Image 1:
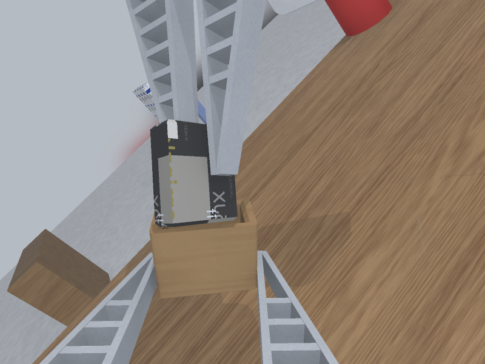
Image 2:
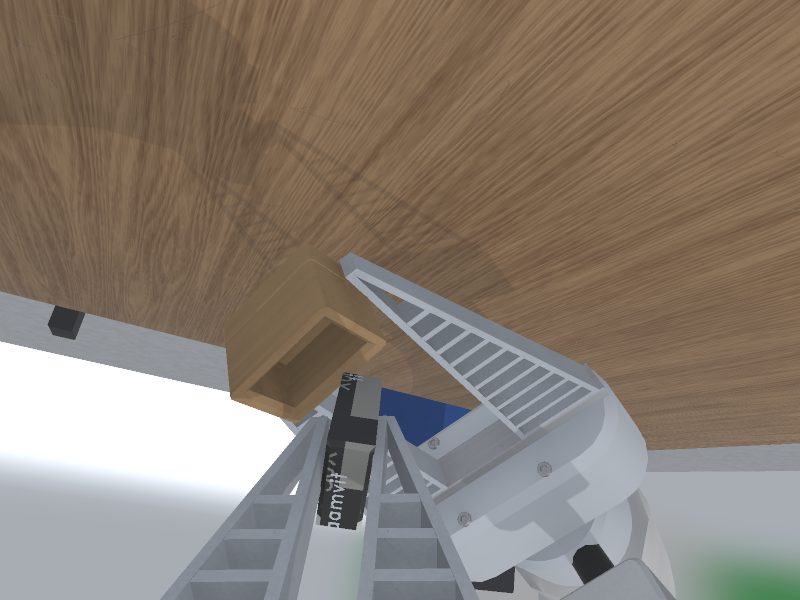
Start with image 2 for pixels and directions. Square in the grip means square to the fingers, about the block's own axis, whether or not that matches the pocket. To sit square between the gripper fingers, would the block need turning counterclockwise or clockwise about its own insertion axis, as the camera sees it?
Counterclockwise
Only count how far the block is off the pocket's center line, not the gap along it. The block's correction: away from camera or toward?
Toward the camera.
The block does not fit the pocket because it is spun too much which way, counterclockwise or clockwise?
counterclockwise
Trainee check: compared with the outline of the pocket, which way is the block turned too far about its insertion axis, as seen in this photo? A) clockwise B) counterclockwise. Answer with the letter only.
B
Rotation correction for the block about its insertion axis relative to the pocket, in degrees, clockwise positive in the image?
+36
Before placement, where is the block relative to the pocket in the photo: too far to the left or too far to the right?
It's too far to the right.
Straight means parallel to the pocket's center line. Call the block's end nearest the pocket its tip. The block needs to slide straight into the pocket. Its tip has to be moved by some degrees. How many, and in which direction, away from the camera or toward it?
22 degrees, toward the camera.
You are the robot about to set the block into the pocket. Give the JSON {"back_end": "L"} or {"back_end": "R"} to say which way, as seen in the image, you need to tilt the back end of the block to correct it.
{"back_end": "R"}
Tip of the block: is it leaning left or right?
Right.
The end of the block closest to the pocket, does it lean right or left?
It leans right.
